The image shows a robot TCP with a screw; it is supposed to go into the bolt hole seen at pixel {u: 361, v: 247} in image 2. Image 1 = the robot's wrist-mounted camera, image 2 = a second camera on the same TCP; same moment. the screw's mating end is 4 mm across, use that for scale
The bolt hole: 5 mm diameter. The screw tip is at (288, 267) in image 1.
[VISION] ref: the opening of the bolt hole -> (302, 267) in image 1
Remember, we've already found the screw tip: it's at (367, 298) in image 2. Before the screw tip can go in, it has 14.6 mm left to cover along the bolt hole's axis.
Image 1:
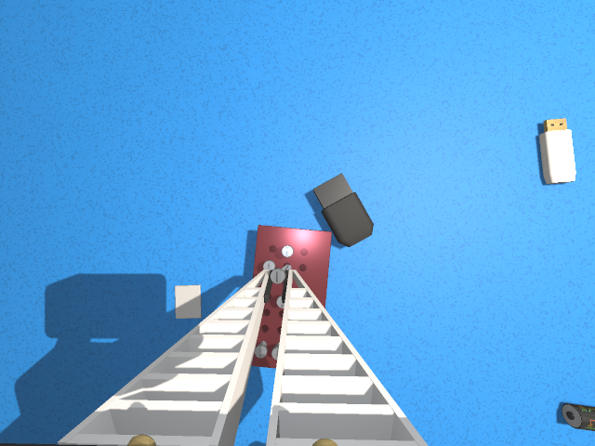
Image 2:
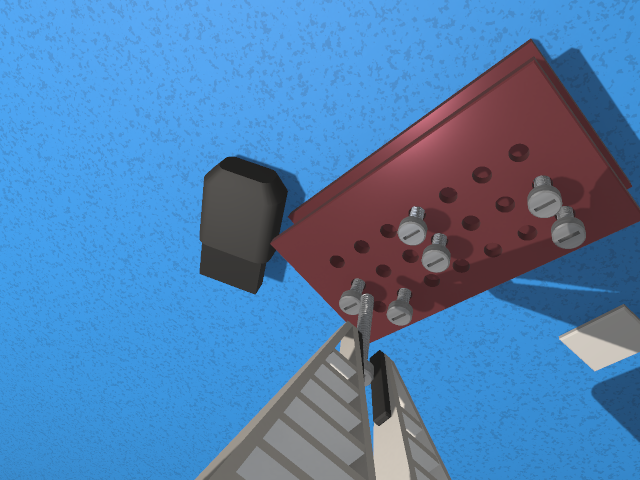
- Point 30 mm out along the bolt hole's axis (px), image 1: (302, 274)
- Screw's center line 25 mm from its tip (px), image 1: (278, 275)
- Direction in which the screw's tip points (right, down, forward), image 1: [0.16, 0.00, 0.99]
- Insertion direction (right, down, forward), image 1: [0.02, 0.04, 1.00]
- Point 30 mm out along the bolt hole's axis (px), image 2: (336, 310)
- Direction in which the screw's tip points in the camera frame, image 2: [0.15, -0.61, 0.78]
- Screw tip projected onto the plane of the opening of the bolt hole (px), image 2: (377, 268)
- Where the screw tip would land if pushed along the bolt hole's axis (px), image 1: (289, 264)
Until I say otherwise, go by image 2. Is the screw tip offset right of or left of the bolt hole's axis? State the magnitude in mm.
Right, 7 mm
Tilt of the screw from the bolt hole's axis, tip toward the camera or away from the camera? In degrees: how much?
Toward, 2°
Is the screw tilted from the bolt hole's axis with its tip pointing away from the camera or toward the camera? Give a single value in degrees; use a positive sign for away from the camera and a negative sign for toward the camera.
-2
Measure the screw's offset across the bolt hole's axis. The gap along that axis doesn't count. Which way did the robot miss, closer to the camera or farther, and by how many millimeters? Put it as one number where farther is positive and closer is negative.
+6 mm
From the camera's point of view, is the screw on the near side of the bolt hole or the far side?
The far side.
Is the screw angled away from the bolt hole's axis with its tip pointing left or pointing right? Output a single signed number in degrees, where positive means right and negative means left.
-8
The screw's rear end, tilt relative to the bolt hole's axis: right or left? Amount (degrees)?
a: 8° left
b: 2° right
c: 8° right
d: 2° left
c
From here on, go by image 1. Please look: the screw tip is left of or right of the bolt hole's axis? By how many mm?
Left, 9 mm
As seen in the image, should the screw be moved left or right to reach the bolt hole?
Right
